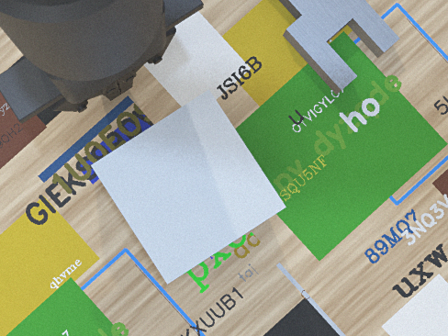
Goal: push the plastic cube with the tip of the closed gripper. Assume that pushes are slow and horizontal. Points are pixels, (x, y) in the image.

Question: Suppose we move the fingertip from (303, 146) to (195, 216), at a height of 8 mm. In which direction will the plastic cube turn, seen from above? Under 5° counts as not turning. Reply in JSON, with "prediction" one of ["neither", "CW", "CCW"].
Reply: {"prediction": "CW"}
